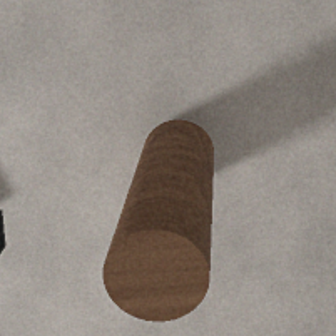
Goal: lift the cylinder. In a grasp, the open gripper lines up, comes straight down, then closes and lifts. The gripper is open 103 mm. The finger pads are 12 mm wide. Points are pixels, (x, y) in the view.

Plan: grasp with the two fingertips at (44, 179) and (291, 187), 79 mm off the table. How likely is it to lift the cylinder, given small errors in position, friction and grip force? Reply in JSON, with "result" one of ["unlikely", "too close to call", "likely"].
{"result": "too close to call"}
